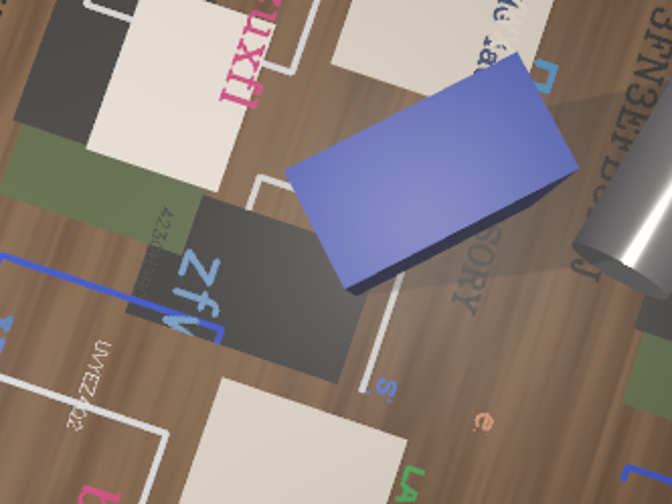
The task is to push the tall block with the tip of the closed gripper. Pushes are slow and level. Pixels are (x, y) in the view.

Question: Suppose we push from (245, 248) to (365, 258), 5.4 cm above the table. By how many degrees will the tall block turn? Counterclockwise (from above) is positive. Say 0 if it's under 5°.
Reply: 14
